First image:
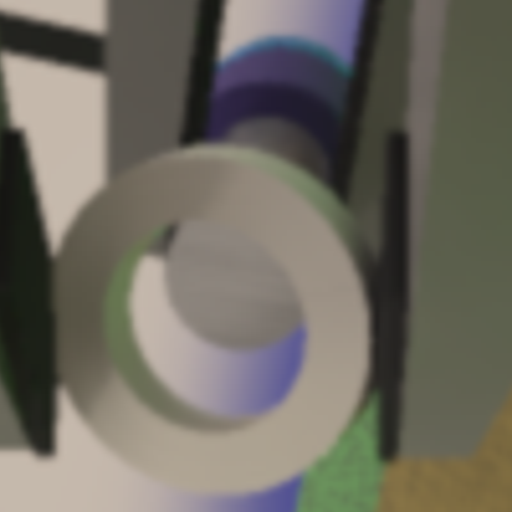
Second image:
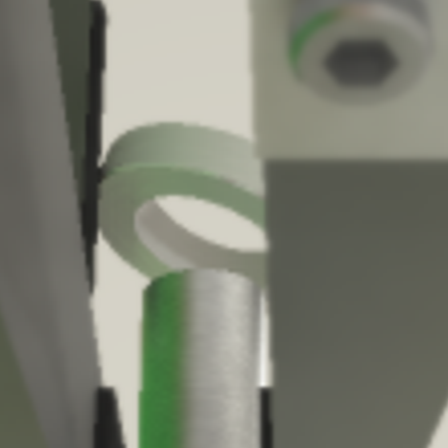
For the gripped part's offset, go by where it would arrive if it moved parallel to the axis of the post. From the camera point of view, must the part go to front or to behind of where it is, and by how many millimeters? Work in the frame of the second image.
To front, 1.5 mm
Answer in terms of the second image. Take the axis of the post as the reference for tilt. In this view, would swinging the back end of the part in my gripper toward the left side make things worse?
No
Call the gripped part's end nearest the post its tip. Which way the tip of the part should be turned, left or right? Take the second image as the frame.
It should be turned to the right.
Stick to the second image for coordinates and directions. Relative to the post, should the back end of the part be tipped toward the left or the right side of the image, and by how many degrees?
Toward the left side, 18 degrees
